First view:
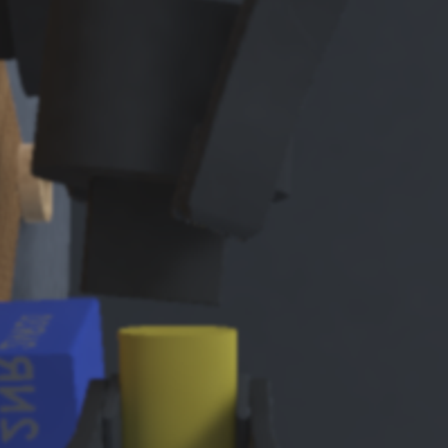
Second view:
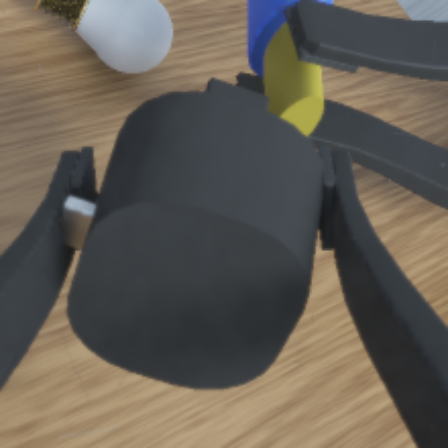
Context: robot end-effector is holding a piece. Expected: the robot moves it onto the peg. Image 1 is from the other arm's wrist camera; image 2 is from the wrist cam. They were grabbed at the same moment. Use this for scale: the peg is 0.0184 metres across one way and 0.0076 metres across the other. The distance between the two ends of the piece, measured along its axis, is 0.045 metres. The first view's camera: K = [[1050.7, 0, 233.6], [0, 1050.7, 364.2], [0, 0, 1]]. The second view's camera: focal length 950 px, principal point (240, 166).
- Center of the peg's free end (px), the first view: (177, 330)
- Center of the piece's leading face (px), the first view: (149, 299)
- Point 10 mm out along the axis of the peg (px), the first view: (176, 266)
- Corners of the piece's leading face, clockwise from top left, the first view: (79, 292), (209, 304), (221, 306), (82, 293)
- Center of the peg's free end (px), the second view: (293, 126)
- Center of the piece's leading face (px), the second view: (222, 131)
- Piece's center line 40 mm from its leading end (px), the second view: (189, 279)
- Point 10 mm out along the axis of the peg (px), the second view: (295, 164)
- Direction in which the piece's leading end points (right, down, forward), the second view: [0.11, -0.62, 0.77]
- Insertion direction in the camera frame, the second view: [0.01, -0.75, 0.67]
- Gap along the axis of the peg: 2.7 mm
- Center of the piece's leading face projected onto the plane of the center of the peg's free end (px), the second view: (222, 121)
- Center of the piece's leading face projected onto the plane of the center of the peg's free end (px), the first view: (149, 315)
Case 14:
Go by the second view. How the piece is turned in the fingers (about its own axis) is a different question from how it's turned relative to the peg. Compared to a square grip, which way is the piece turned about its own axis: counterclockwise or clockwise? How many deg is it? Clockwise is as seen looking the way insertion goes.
Clockwise, 19.6°
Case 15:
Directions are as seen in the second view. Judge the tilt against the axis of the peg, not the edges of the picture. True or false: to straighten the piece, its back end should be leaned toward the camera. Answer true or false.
false
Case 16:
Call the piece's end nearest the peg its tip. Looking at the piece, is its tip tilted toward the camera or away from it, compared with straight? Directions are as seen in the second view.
away
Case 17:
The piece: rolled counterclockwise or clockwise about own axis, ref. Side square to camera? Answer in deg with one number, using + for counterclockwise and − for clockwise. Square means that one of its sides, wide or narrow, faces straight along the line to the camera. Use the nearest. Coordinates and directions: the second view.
-8.2
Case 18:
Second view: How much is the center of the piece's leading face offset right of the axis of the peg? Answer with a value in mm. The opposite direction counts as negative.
-14.0
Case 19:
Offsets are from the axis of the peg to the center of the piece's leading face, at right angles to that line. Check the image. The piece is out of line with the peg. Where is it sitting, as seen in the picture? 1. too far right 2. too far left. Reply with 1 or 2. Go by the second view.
2
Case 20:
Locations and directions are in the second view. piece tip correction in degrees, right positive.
-6.1
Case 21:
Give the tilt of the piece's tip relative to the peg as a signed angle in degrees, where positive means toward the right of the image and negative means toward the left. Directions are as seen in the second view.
+6.1°
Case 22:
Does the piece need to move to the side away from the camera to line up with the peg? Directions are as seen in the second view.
Yes
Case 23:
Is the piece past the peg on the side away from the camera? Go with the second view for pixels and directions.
No
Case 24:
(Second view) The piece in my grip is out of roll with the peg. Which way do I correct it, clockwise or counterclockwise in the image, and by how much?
Clockwise, by 10.2°.
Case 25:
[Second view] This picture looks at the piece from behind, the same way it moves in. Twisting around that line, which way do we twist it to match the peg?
Clockwise.
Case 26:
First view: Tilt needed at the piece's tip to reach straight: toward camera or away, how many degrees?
Away, 9.6°
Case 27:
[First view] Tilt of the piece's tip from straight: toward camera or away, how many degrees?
Toward, 9.6°
